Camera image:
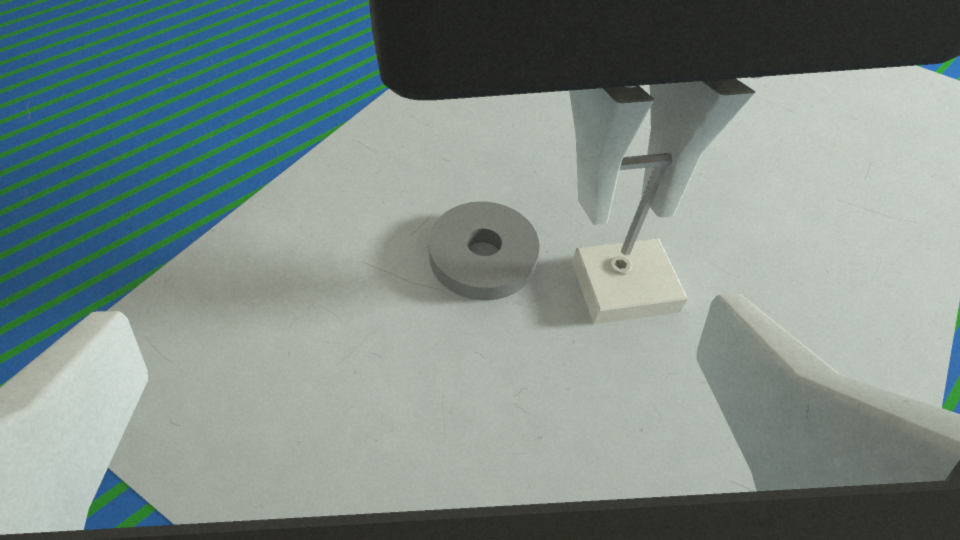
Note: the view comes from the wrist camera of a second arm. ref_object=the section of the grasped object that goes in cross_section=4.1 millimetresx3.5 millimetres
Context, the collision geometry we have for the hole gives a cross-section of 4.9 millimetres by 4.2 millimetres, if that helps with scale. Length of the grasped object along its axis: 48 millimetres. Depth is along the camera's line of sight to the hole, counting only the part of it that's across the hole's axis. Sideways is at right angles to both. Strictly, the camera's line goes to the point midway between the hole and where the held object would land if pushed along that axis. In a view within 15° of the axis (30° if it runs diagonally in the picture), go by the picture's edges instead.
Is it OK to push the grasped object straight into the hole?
Yes. It's lined up and straight, so guide it straight in.
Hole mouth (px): (620, 264)
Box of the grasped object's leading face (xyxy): [620, 248, 630, 255]
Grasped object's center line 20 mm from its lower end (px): (640, 215)
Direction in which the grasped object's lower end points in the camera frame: [-0.06, 0.60, 0.80]
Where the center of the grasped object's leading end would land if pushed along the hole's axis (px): (620, 263)
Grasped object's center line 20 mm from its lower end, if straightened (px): (640, 215)
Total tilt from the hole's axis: 0°
